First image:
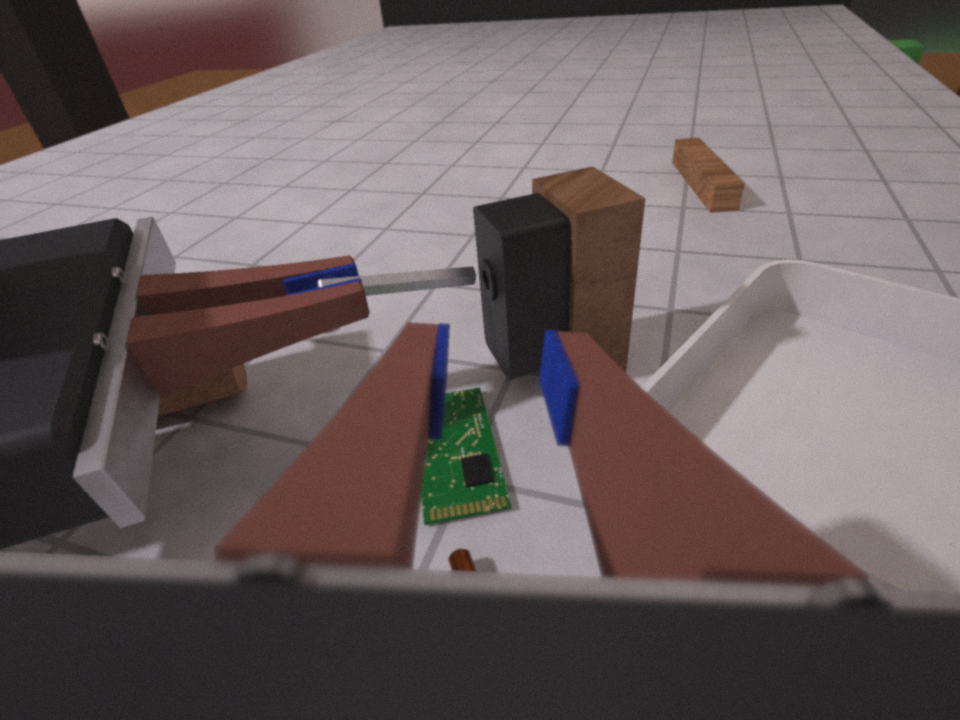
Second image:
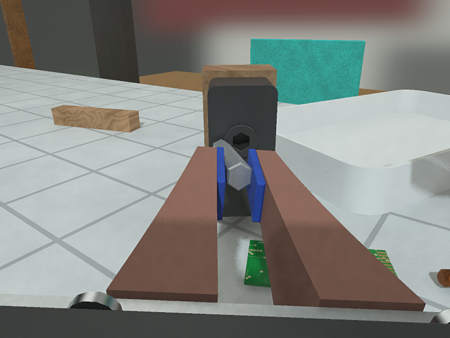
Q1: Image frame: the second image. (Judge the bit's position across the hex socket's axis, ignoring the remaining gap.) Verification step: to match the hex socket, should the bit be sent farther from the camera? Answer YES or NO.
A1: NO

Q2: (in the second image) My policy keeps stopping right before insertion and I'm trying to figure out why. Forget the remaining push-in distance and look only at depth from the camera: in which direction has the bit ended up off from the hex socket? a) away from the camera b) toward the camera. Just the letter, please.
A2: a

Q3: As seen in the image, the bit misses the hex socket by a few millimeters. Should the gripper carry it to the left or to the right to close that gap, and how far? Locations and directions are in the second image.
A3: To the right, 9 mm

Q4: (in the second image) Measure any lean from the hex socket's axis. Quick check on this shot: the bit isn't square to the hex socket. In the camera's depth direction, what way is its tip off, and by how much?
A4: Away from the camera, 11°

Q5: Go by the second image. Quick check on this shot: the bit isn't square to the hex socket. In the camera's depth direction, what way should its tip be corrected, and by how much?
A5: Toward the camera, 11°

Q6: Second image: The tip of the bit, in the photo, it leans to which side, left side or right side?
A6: left

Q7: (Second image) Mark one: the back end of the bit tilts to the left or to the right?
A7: right

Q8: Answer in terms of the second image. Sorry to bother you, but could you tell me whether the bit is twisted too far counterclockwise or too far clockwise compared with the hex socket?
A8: Clockwise

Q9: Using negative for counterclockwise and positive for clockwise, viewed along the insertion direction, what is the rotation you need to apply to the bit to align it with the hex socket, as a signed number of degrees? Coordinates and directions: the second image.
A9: -5°

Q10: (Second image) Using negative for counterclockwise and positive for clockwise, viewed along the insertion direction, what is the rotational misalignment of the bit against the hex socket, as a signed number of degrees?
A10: +5°
